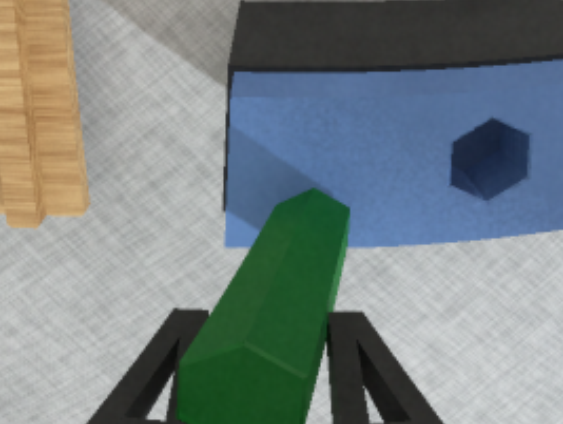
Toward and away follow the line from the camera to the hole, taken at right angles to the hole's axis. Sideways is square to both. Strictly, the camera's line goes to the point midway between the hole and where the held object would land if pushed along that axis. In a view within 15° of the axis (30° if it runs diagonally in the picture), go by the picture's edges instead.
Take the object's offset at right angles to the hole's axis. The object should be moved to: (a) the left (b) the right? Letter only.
b
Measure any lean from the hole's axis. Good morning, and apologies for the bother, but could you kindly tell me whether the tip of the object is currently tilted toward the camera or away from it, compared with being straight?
Away
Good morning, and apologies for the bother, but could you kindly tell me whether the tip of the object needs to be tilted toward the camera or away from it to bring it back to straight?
Toward
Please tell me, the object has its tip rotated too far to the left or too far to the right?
Too far to the right.
